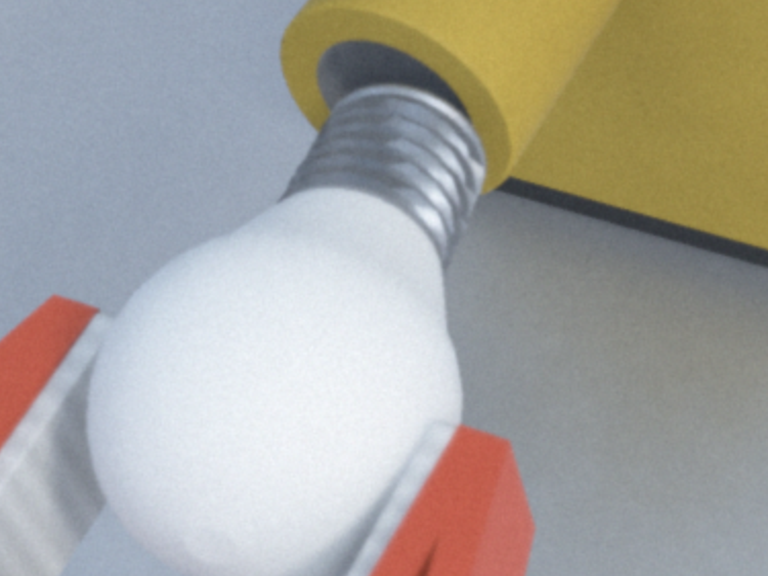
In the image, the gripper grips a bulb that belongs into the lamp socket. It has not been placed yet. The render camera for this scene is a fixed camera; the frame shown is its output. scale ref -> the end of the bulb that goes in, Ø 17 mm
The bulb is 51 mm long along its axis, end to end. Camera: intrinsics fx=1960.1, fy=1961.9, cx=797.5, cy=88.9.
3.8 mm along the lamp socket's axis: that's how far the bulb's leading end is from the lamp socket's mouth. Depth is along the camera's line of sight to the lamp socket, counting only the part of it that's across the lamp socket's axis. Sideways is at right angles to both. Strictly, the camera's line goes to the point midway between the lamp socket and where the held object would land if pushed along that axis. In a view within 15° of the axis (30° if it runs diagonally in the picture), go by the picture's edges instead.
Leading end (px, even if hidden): (407, 148)
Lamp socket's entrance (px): (395, 106)
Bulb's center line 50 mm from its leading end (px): (215, 534)
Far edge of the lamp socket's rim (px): (367, 146)
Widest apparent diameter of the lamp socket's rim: 177 px
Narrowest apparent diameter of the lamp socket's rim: 100 px
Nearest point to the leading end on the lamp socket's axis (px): (376, 132)
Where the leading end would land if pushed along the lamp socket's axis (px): (425, 122)

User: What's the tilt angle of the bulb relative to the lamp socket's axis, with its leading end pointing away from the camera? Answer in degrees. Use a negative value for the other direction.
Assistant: 14

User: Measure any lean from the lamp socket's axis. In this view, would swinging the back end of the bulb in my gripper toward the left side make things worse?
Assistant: No

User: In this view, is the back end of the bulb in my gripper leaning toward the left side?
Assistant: No
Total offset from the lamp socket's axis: 3 mm
